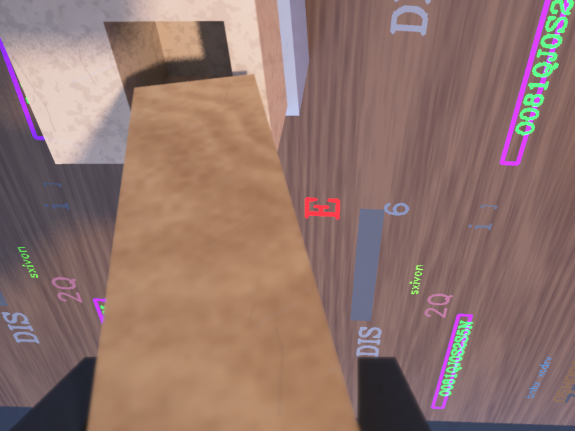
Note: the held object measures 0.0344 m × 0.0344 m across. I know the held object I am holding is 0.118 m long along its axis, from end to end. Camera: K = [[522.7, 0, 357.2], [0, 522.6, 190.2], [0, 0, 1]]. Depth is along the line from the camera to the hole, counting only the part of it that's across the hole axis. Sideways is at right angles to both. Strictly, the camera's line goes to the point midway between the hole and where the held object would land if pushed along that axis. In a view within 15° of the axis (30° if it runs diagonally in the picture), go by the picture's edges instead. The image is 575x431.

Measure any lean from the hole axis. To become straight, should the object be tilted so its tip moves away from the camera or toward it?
It should be tilted so its tip moves toward the camera.

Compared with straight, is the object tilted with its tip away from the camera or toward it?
It's tilted with its tip away from the camera.

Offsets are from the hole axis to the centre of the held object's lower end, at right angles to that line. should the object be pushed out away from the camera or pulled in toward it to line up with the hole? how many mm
pulled in toward the camera, 5.1 mm

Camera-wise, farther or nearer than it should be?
Farther

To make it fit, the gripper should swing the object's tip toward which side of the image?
Right

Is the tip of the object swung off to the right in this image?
No.

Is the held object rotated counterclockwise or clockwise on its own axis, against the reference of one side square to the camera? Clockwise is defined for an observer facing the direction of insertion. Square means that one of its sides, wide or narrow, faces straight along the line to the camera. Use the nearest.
counterclockwise

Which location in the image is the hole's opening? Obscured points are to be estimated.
(176, 77)

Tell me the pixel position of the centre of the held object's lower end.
(205, 131)

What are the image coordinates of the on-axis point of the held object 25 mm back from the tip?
(210, 174)

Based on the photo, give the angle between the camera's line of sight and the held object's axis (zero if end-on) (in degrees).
29°

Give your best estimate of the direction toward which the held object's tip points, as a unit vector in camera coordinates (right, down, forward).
[-0.27, -0.58, 0.77]

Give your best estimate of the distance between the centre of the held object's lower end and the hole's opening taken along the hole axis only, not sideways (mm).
12.1 mm

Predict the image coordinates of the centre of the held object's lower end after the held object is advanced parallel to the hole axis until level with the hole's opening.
(214, 112)

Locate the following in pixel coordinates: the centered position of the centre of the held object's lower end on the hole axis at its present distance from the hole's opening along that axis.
(165, 94)

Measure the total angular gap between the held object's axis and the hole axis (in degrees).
16°
